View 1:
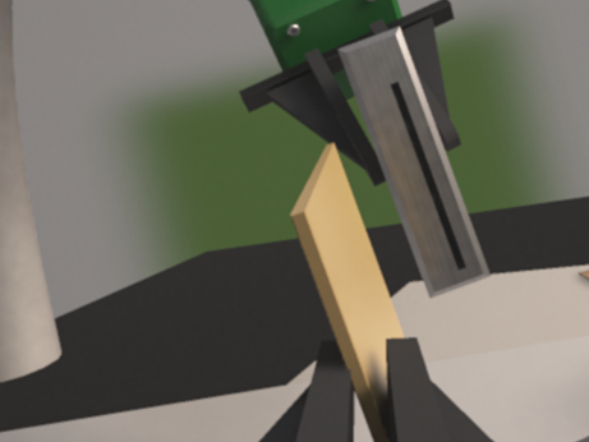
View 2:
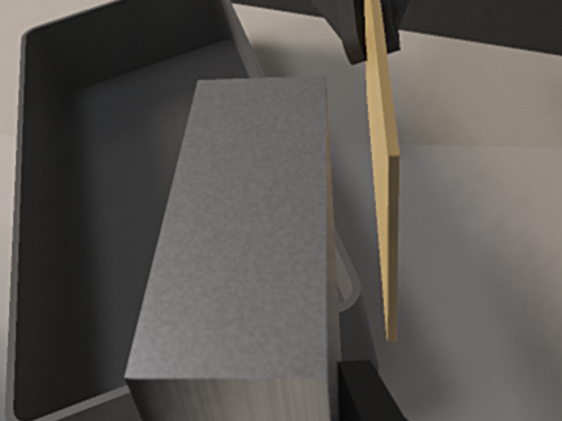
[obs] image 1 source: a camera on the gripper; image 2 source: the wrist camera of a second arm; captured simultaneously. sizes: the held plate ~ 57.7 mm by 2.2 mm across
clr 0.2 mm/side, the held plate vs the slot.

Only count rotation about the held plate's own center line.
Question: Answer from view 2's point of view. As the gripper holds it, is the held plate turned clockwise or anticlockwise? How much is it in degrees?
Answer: 18° clockwise

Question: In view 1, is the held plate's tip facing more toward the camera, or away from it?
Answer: away

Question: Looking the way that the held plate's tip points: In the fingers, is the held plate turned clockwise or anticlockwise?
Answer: anticlockwise

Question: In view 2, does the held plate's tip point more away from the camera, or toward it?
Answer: toward
